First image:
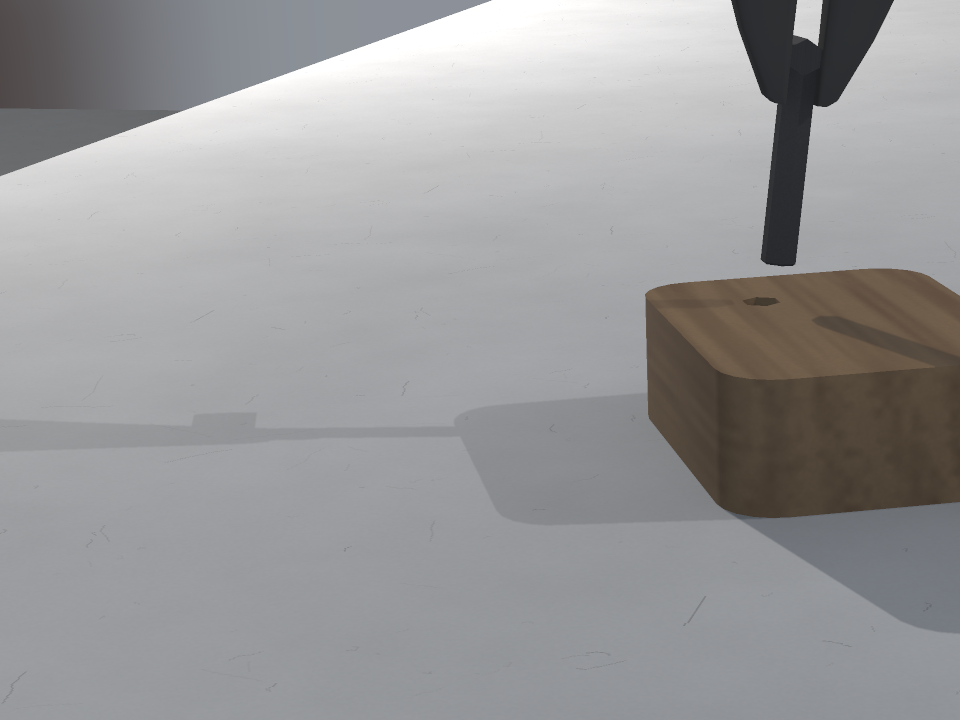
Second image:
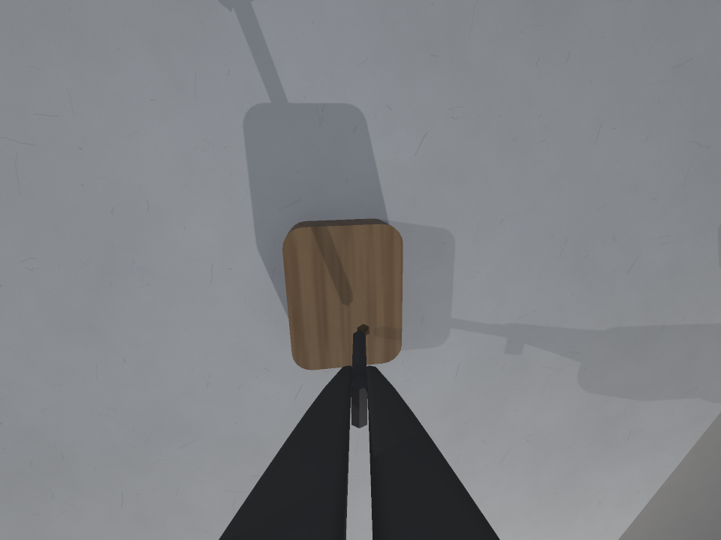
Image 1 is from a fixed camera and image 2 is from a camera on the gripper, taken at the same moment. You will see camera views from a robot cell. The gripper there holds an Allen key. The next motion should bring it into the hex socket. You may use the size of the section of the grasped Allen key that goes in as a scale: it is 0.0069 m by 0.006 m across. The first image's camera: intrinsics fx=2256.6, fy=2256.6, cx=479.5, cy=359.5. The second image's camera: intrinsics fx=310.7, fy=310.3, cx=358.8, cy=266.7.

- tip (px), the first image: (777, 263)
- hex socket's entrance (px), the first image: (761, 301)
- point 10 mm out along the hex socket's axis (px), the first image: (760, 250)
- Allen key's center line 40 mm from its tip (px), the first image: (800, 54)
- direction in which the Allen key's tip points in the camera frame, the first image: [-0.08, 0.98, 0.20]
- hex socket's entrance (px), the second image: (363, 330)
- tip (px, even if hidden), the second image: (359, 336)
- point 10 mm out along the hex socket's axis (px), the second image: (366, 339)
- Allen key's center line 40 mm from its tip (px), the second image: (359, 391)
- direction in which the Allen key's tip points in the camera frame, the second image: [0.00, -0.30, 0.95]
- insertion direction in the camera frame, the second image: [-0.13, -0.26, 0.96]
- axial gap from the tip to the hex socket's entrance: 0.007 m
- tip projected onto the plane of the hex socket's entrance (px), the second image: (357, 329)
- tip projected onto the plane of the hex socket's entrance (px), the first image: (778, 301)
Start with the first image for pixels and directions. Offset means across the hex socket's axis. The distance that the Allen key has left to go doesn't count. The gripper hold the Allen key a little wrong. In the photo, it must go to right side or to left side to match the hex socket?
Left side
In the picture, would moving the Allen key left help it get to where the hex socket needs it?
Yes
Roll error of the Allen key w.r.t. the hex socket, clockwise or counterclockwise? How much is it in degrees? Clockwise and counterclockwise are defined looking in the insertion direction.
clockwise, 1°
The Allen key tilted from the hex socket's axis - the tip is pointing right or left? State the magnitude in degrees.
left, 7°
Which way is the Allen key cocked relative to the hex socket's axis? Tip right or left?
left
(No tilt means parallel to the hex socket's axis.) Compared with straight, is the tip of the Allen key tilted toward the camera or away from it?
The tip is tilted 4° toward the camera.
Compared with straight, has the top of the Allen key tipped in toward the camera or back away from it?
It has tipped 4 degrees back away from the camera.
